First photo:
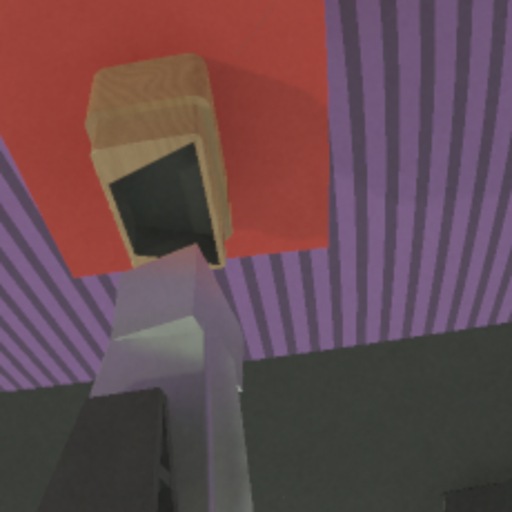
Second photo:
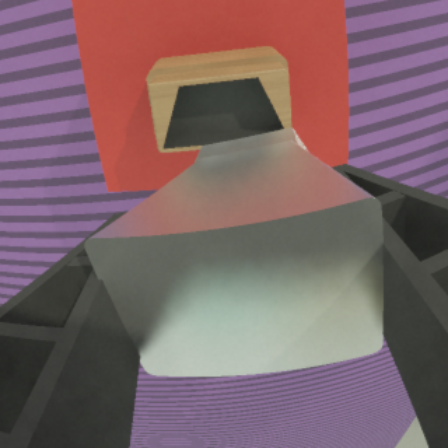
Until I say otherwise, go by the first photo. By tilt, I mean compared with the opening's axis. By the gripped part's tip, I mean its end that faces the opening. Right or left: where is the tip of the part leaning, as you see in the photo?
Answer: right

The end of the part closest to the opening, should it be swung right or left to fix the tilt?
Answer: It should be swung left.

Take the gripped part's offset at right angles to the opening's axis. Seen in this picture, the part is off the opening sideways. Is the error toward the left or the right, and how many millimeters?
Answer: Toward the right, 3.1 mm

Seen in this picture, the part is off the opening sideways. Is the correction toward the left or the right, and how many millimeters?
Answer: Toward the left, 3.1 mm

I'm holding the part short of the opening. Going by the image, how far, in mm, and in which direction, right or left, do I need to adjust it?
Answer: 3.1 mm, left

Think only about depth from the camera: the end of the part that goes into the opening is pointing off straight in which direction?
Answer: Toward the camera

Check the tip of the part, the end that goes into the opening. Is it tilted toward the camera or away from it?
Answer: Toward the camera

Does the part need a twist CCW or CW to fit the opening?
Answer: It needs an 8° twist CW.

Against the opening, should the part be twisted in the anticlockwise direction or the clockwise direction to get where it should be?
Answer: clockwise

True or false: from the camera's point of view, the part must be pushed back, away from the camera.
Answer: True
